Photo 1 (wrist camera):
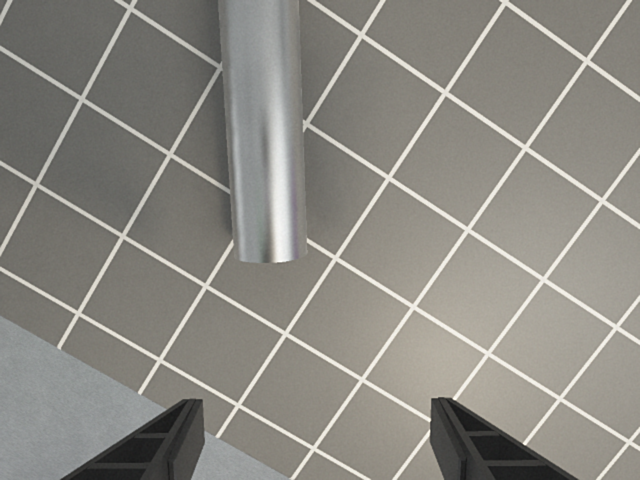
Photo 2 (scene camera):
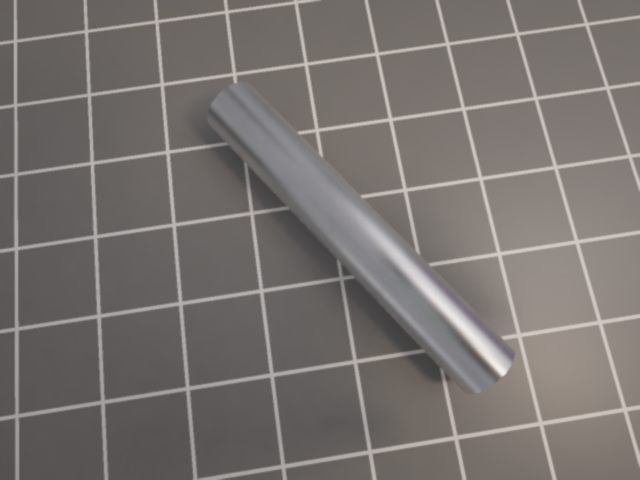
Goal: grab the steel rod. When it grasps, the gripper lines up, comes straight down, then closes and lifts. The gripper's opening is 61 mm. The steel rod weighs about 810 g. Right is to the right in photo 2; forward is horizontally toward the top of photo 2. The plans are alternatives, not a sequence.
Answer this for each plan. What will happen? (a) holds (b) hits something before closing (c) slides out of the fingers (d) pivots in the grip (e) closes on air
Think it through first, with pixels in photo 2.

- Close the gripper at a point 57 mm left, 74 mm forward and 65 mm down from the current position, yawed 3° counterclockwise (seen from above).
Open fingertips: (381, 277) and (469, 186)
Their height above the table: 12 mm
Way in: a finger hits the steel rod at (397, 285).
Answer: b

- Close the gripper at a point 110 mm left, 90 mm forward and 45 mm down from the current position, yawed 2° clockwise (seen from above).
Open fingertips: (253, 228) and (366, 140)
Their height above the table: 32 mm
Way in: clear.
Between the pads: nothing. They close 4 mm short of it.
Answer: e

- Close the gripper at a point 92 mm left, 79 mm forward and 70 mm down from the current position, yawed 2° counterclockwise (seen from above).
Open fingertips: (303, 264) and (394, 179)
Their height above the table: 8 mm
Way in: clear.
The fingers overlap it by 20 mm from their tips.
Width at the pads: 27 mm
Once gripped, the pads press on it head-on.
Weight: about 810 g
Center of mass: (350, 229), 4 mm horizontally from the middle of where it's gripped
The pads can hold that.
Answer: a

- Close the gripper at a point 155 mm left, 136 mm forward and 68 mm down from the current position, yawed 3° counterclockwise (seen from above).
Open fingertips: (177, 151) and (267, 72)
Their height above the table: 9 mm
Way in: clear.
The fingers overlap it by 19 mm from their tips.
Width at the pads: 27 mm
Once gripped, the pads press on it head-on.
Weight: about 810 g
Center of mass: (350, 229), 84 mm horizontally from the middle of where it's gripped
That's more twist than the pads can resist.
Answer: d

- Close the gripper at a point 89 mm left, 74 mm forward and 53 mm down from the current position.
Open fingertips: (307, 271) and (411, 179)
Their height above the table: 24 mm
Way in: clear.
The fingers overlap it by 4 mm from their tips.
They meet a corner or a slope.
That's too steep for friction to hold.
Answer: c

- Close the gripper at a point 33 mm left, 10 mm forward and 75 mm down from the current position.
Open fingertips: (432, 417) and (525, 325)
Their height above the table: 3 mm
Way in: clear.
The fingers overlap it by 25 mm from their tips.
Width at the pads: 27 mm
Once gripped, the pads press on it head-on.
Weight: about 810 g
Center of mass: (350, 229), 84 mm horizontally from the middle of where it's gripped
That's more twist than the pads can resist.
Answer: d
